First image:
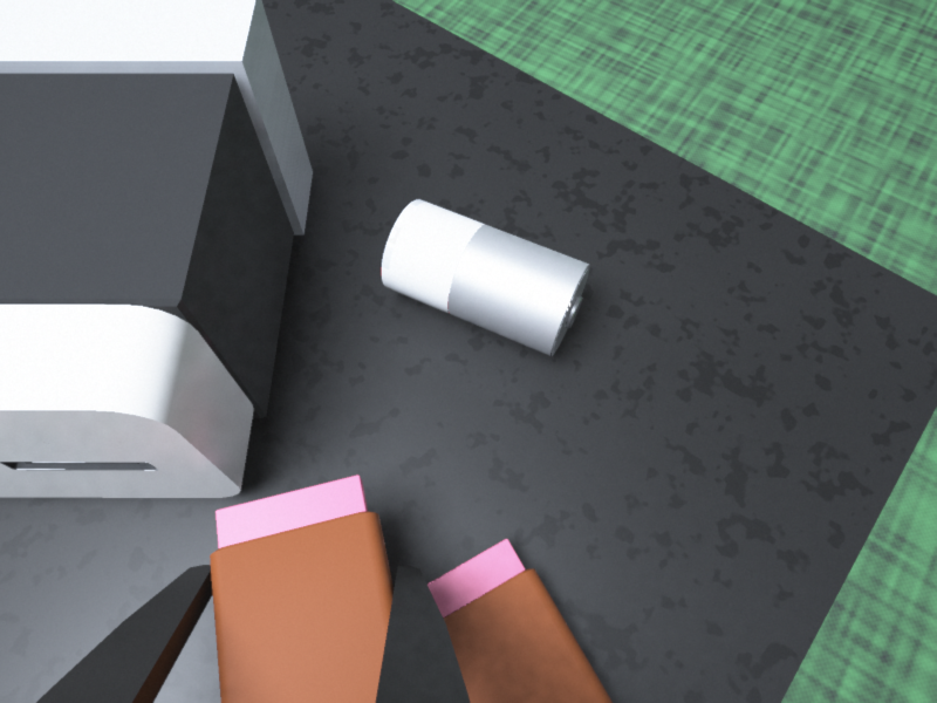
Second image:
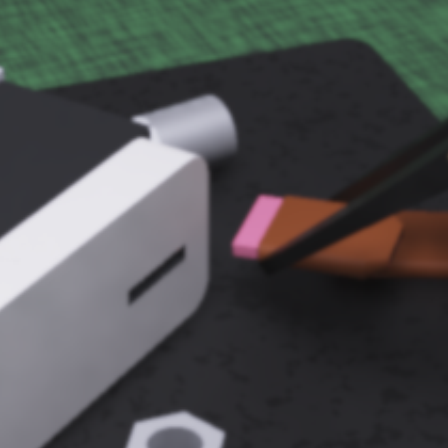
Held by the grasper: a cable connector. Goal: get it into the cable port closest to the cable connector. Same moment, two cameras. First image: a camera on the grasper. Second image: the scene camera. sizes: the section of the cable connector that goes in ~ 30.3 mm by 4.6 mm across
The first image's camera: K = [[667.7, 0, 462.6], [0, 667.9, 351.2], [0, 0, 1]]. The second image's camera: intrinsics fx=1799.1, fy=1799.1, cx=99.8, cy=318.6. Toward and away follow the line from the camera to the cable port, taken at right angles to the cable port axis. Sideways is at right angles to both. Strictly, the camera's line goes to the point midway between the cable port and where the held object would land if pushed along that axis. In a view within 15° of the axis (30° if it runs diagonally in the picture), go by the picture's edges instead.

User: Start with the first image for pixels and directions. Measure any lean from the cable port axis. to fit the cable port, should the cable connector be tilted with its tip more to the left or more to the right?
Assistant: right

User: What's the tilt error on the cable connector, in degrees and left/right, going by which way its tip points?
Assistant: 13° left

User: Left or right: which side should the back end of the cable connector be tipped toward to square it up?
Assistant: Left

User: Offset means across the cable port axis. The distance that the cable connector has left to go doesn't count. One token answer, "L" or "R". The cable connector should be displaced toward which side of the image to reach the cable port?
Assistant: L

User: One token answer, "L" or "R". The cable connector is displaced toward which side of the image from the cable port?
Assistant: R

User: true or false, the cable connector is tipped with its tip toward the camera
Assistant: false

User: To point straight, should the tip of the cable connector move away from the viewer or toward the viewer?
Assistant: toward

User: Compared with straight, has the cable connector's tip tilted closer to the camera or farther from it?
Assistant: Farther from the camera.
